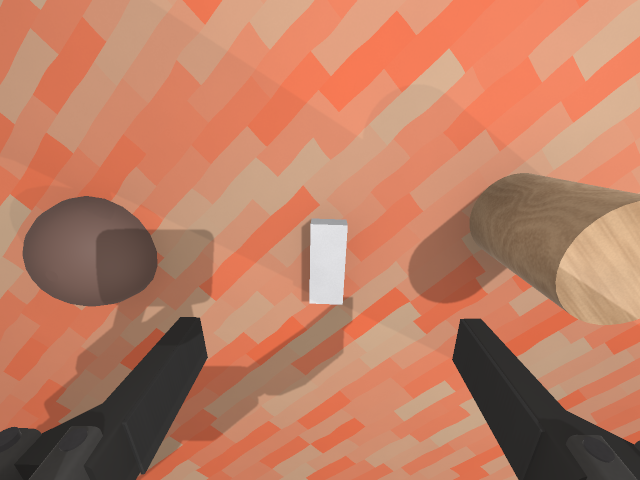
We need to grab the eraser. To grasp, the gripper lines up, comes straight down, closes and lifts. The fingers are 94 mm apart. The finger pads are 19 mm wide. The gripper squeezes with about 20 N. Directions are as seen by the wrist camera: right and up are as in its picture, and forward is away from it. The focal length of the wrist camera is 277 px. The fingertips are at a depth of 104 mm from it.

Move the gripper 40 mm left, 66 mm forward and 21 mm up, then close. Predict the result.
A finger hits the eraser on the way in.

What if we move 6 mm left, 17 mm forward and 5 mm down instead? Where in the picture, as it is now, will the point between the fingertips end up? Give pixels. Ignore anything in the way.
(314, 335)

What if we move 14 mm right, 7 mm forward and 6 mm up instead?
(362, 317)

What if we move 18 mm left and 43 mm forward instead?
(292, 309)

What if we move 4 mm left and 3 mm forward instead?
(316, 336)
